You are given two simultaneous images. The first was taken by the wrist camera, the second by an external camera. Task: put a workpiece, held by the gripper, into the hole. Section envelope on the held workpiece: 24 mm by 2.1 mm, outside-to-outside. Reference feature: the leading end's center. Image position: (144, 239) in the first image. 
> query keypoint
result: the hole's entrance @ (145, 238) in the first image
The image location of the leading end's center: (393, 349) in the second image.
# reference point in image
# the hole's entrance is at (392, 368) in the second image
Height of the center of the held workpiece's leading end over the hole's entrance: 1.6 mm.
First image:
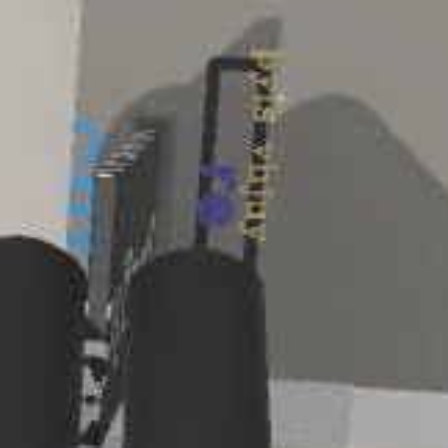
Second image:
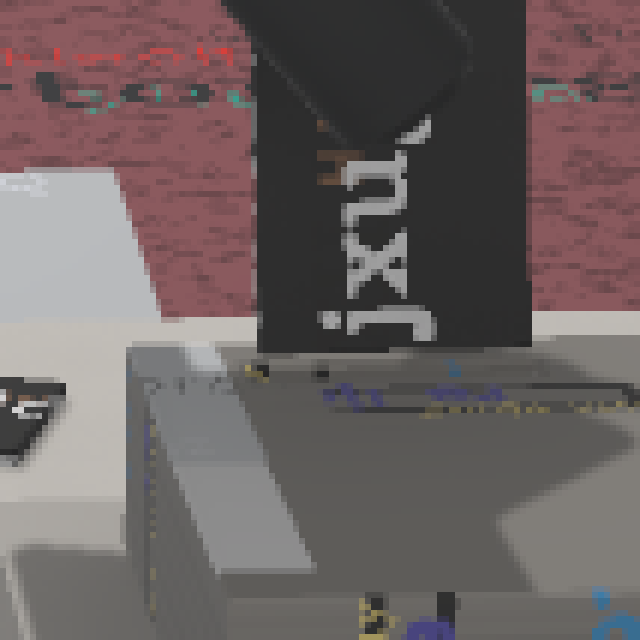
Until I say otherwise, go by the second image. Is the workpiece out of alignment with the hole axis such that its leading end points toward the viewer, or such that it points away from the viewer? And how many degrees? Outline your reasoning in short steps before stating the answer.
If it were straight, the workpiece would be seen about 72° from end-on
It's seen about 81° from end-on
Its back end leans 81 - 72 = 9° away from the viewer, so its leading end points toward the viewer
So: toward, 9°

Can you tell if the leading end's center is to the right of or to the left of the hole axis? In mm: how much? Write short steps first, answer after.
Leading end at (393, 349), hole at (392, 368)
Gap along the axis ≈ 1.6 mm
Pushed straight in, it lands at (393, 367)
Its miss has a component of 1.4 px to the right
Scale that way ≈ 11.49 px/mm
Offset = 1.4 / 11.49 = 0.1 mm
So: right, 0.1 mm

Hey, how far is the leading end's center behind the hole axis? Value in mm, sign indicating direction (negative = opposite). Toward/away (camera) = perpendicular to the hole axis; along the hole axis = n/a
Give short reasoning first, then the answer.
Leading end at (393, 349), hole at (392, 368)
Gap along the axis ≈ 1.6 mm
Pushed straight in, it lands at (393, 367)
Its miss has a component of 1.1 px away from the viewer
Scale that way ≈ 3.55 px/mm
Offset = 1.1 / 3.55 = 0.3 mm
So: 0.3
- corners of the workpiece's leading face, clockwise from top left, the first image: (142, 126), (162, 128), (145, 350), (126, 348)
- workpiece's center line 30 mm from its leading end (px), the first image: (100, 307)
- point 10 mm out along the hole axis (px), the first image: (150, 258)
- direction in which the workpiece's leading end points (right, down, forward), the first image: [0.16, -0.12, 0.98]
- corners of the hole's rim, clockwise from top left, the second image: (243, 364), (532, 358), (541, 372), (250, 378)
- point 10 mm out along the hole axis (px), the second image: (394, 259)
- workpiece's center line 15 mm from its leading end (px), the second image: (390, 180)
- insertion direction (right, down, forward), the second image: [0.01, 0.97, 0.23]
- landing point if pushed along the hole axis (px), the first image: (143, 236)

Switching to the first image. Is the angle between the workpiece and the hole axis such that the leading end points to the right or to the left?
right

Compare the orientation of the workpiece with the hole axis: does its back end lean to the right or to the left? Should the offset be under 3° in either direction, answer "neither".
left
